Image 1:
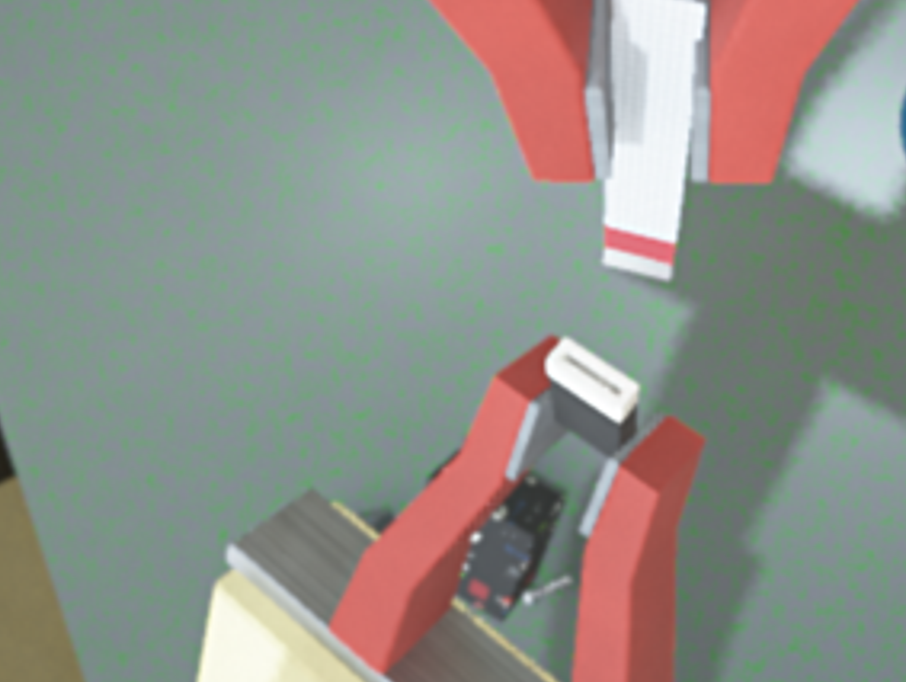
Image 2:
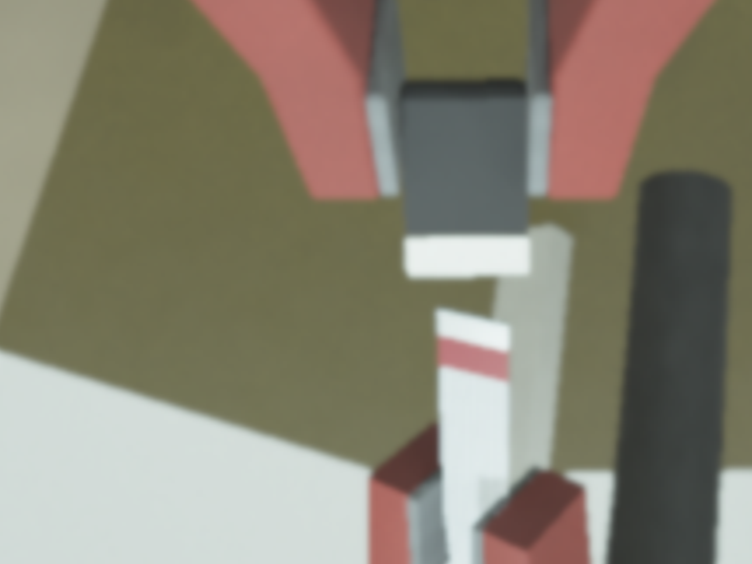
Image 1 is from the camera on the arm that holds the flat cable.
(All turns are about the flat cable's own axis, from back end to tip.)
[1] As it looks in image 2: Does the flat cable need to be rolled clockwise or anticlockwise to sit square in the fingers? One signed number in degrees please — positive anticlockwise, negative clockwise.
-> -14
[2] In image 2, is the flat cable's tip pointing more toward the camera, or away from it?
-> toward
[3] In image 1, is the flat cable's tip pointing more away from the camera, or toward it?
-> away
